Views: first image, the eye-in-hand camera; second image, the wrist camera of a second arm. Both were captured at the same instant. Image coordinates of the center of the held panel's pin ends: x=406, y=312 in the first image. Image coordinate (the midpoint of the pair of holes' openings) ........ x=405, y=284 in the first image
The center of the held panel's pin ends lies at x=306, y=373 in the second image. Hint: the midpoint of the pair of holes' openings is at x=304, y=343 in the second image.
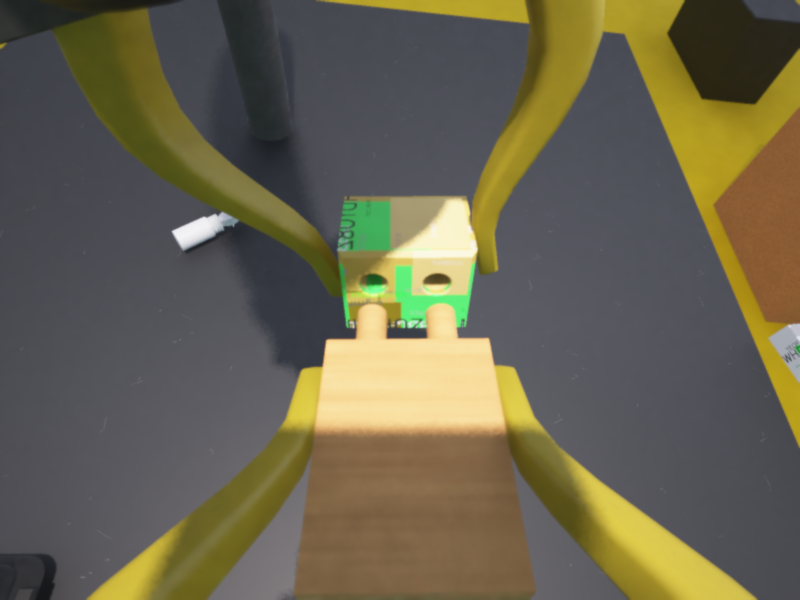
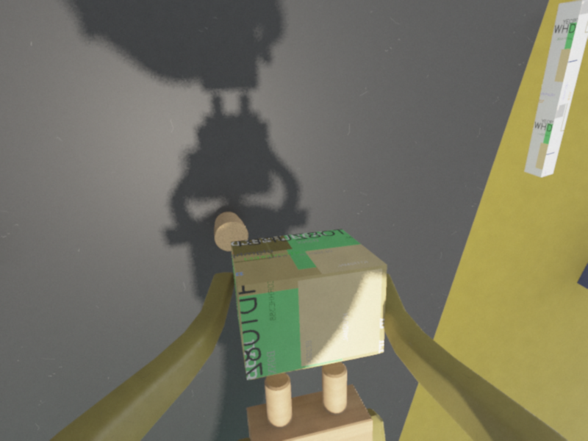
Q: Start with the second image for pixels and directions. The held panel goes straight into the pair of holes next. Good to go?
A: Yes. It's lined up and straight, so guide it straight in.

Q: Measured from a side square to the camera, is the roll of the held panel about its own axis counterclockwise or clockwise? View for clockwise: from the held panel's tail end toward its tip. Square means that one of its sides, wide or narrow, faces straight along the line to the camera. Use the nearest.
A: clockwise
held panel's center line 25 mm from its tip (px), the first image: x=408, y=394
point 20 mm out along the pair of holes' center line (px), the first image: x=406, y=340
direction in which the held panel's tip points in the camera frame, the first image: [-0.01, -0.71, 0.70]
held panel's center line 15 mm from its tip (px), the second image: x=307, y=412
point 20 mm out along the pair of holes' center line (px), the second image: x=306, y=398
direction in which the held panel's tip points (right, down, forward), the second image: [-0.04, -0.96, -0.28]
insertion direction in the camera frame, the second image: [-0.04, -0.96, -0.28]
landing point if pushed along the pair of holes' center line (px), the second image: x=305, y=343
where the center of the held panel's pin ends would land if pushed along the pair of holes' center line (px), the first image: x=405, y=284
